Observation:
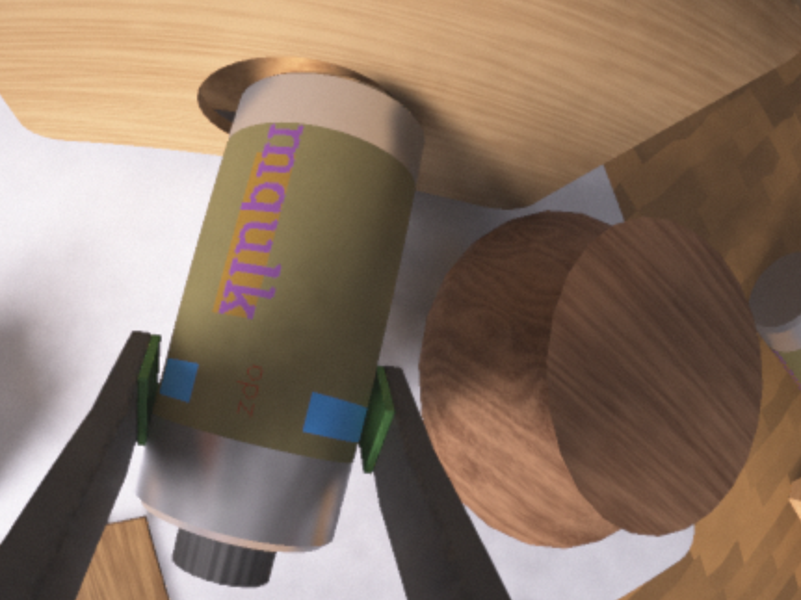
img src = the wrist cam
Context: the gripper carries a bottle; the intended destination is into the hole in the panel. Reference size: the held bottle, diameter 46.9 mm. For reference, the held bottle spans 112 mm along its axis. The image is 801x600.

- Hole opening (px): (299, 113)
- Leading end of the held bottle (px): (333, 120)
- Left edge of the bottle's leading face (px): (250, 102)
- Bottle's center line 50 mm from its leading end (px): (285, 308)
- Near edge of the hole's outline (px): (303, 57)
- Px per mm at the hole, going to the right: 3.8
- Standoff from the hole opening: 4 mm
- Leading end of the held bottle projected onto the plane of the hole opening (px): (334, 108)
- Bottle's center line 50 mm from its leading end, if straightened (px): (309, 313)
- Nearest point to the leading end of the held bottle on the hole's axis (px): (297, 125)
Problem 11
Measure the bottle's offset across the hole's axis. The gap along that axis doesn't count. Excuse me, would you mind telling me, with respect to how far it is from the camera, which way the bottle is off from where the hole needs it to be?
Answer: Too near the camera
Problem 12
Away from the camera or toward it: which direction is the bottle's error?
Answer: Toward the camera.
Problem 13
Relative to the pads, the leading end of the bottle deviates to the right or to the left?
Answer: Right
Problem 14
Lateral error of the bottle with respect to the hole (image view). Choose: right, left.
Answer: Right
